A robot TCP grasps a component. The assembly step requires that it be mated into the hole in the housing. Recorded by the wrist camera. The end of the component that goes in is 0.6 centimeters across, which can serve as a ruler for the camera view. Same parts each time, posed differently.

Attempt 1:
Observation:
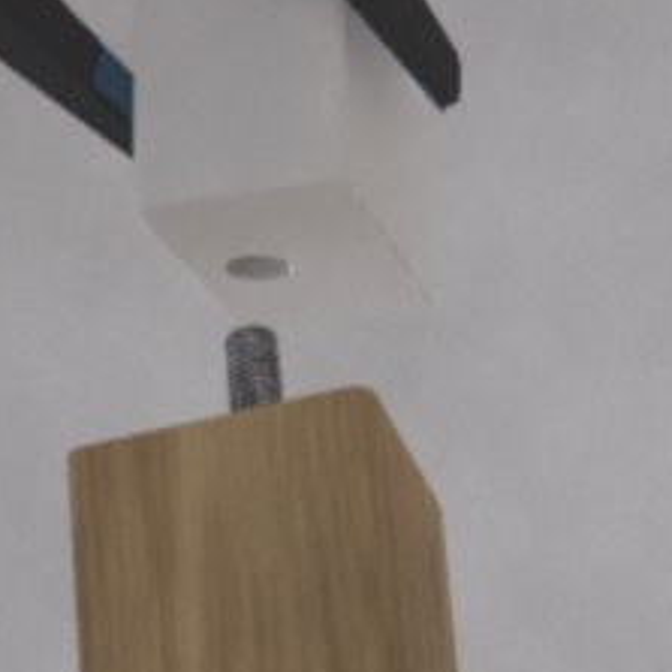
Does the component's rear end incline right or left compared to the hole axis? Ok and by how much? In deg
3 degrees right
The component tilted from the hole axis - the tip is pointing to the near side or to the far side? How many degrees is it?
11 degrees to the far side
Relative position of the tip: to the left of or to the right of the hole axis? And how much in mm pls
0.7 mm left
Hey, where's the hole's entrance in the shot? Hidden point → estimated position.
(257, 268)
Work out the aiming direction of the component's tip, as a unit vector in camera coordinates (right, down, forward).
[-0.07, -0.93, 0.35]

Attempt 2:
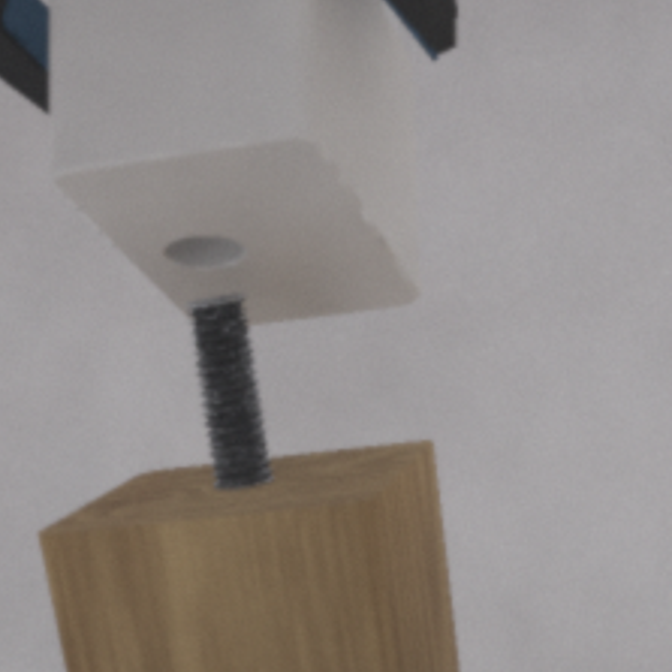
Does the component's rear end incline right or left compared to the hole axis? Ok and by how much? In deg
8 degrees right
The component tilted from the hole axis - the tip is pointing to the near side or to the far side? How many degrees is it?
25 degrees to the near side
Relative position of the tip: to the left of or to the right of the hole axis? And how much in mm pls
0.9 mm right
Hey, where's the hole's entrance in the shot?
(205, 252)
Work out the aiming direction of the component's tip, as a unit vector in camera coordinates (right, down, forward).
[-0.15, -0.95, -0.27]

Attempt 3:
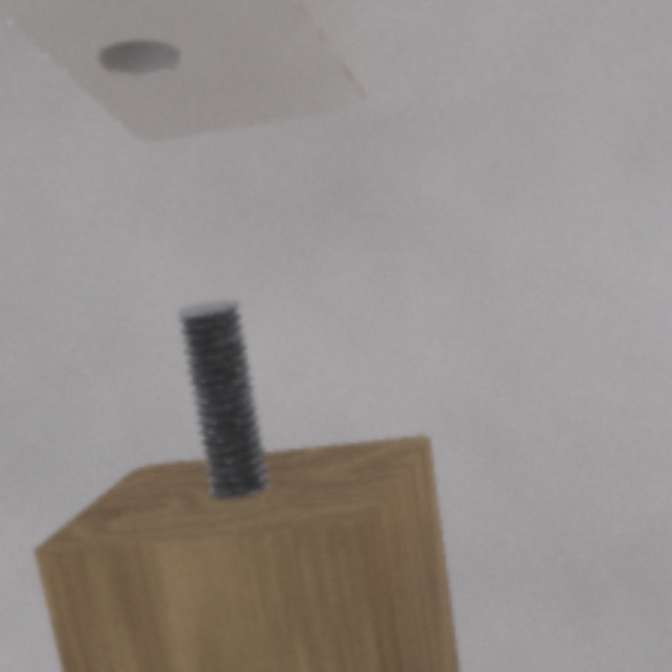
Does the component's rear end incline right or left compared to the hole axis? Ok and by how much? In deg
8 degrees right
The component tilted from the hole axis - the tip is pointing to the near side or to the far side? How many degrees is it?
24 degrees to the near side
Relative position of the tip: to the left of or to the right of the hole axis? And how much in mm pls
5.1 mm right
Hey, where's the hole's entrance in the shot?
(139, 58)
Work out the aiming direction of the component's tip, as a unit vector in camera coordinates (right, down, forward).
[-0.16, -0.93, -0.34]

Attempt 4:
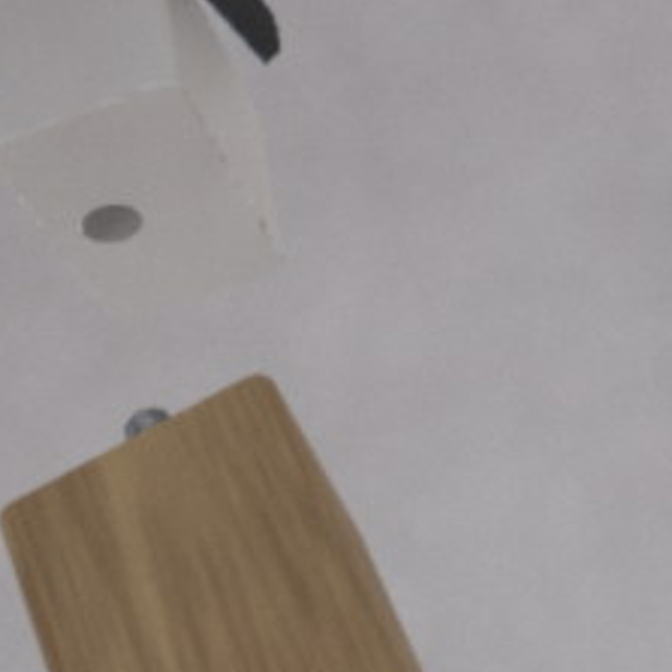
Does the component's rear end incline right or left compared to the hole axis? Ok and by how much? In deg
9 degrees right
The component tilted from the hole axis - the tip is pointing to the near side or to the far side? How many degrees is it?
16 degrees to the far side
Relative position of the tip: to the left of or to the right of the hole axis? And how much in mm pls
0.8 mm right
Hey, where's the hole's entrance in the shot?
(112, 225)
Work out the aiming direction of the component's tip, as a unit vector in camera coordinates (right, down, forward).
[-0.29, -0.73, 0.61]

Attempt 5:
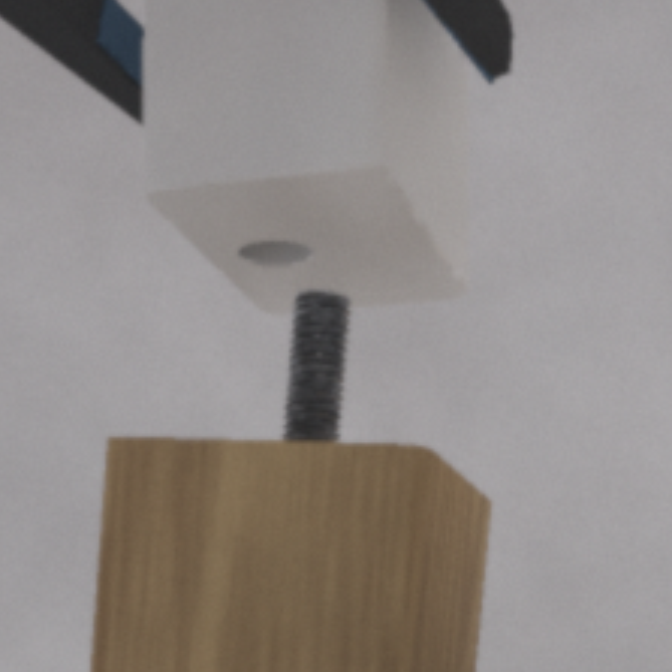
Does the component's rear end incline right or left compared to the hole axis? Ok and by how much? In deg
4 degrees left
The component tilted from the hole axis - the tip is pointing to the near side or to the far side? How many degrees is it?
3 degrees to the near side
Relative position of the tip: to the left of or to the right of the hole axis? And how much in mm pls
4.8 mm right
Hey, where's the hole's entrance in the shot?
(275, 254)
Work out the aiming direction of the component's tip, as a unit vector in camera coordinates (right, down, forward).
[0.09, -1.00, 0.05]

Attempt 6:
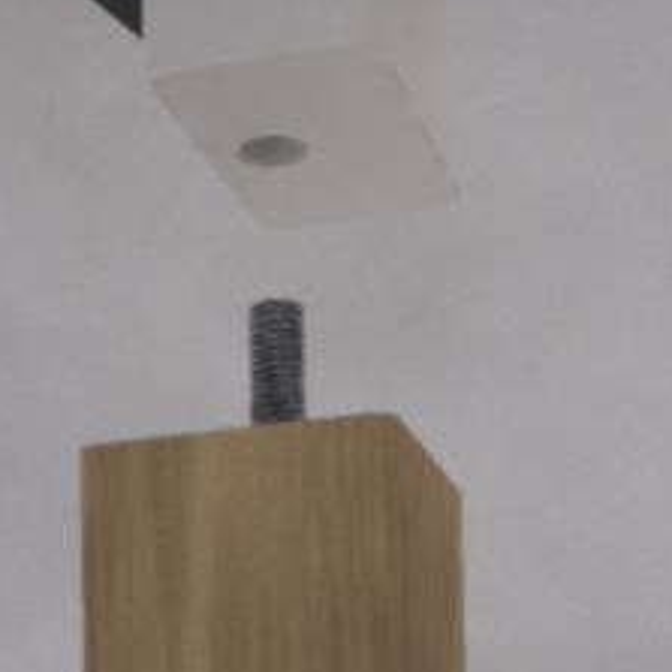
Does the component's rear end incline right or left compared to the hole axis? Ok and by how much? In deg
0 degrees
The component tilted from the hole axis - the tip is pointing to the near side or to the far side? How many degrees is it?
0 degrees
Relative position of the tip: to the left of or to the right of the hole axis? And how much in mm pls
0.0 mm
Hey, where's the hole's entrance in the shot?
(273, 152)
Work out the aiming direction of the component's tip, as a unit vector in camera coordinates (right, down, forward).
[-0.02, -0.99, 0.16]

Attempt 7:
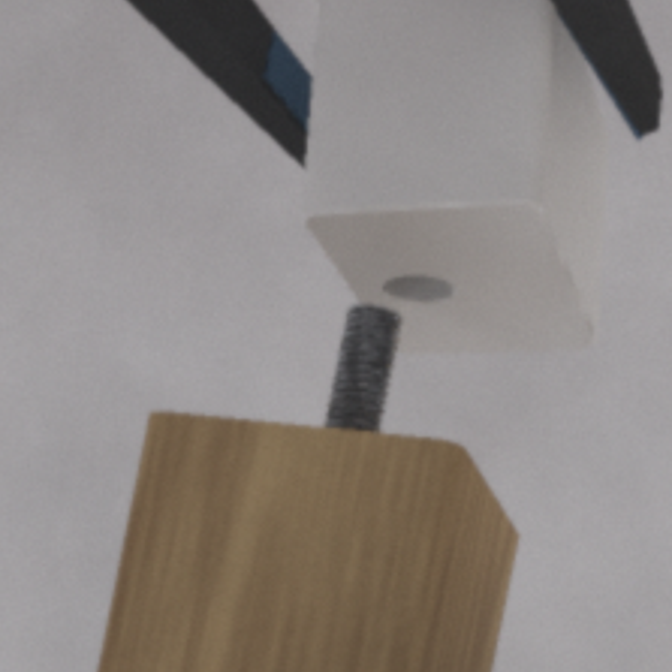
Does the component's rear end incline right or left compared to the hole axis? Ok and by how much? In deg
7 degrees left
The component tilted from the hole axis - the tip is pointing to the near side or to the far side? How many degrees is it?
0 degrees
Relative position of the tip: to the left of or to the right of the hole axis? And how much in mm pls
4.3 mm left
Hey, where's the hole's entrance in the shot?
(419, 289)
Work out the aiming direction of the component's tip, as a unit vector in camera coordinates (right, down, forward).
[0.20, -0.97, 0.15]

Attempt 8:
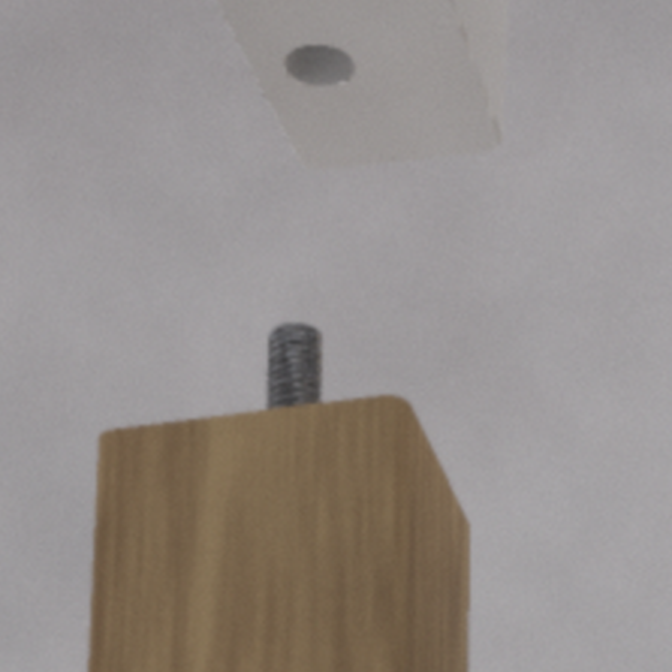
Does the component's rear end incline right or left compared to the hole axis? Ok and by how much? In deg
2 degrees right
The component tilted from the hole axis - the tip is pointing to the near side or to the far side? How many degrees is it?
4 degrees to the far side
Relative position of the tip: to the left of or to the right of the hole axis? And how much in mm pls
0.4 mm left
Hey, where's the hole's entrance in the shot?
(319, 66)
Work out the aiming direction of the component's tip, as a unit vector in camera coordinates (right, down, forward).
[0.02, -0.94, 0.34]
